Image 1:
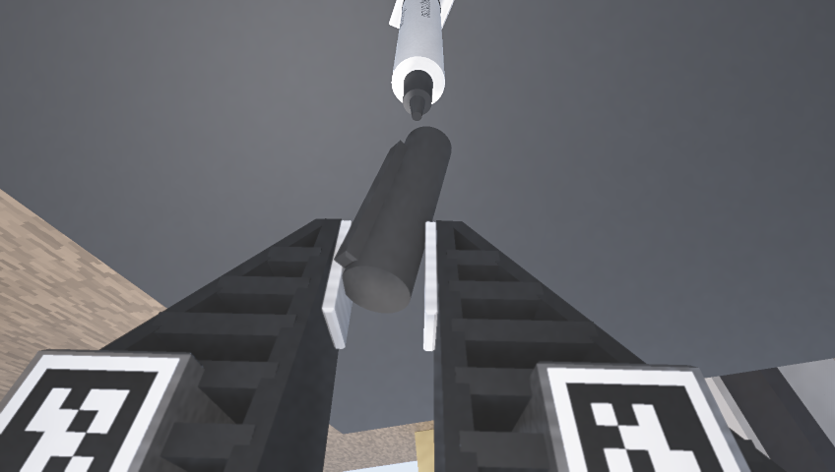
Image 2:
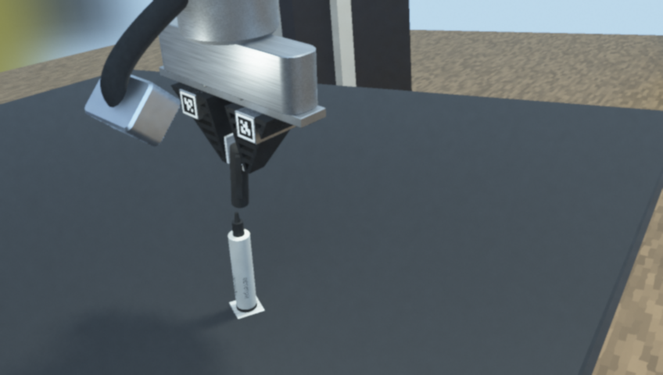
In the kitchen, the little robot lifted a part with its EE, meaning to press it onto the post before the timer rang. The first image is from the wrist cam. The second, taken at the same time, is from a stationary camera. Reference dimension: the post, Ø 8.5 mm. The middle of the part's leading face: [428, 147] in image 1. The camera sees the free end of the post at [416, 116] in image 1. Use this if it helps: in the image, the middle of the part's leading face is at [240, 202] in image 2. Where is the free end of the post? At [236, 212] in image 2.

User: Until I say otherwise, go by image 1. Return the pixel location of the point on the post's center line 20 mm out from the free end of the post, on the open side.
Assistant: [414, 165]

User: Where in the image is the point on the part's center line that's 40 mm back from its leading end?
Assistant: [386, 259]

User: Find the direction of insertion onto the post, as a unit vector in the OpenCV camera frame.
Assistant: [0.03, -0.72, 0.69]

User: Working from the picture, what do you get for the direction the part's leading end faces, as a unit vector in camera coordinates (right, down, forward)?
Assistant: [0.22, -0.66, 0.72]

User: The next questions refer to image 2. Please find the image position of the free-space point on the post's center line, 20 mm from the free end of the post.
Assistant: [233, 187]

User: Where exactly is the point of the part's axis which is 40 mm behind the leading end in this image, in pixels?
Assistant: [239, 156]

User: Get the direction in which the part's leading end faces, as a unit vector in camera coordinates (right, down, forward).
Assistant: [-0.08, 0.76, 0.64]

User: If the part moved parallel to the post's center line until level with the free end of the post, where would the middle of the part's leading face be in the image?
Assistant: [240, 207]

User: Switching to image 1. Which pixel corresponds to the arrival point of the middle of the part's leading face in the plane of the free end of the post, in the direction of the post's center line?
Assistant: [428, 138]

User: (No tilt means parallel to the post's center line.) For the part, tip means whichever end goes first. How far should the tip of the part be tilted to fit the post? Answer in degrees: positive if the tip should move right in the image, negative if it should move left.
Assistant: -11°

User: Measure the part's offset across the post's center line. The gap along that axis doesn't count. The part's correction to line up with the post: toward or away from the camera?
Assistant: Toward

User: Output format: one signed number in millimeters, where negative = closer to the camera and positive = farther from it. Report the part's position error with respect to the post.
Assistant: 6.4

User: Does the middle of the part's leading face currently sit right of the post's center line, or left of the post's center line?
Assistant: right

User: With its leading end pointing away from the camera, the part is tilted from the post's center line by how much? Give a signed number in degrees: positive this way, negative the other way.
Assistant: 4

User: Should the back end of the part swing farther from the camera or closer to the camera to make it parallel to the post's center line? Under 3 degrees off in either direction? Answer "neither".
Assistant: farther

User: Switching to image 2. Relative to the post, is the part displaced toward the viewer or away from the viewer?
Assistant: Away from the viewer

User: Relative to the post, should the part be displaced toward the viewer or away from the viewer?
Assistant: Toward the viewer
